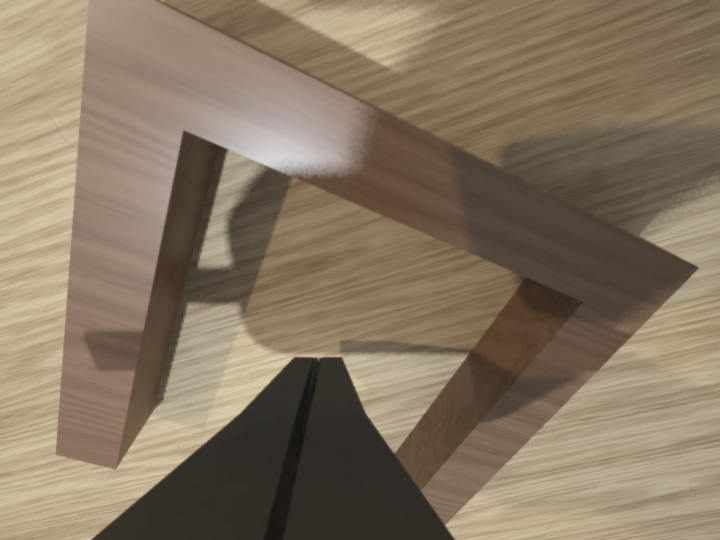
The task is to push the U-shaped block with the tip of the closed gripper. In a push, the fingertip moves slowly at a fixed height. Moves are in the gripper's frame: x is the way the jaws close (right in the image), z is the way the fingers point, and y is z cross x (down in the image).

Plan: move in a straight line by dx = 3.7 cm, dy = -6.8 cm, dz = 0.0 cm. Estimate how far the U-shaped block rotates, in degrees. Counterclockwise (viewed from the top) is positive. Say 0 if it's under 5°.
0
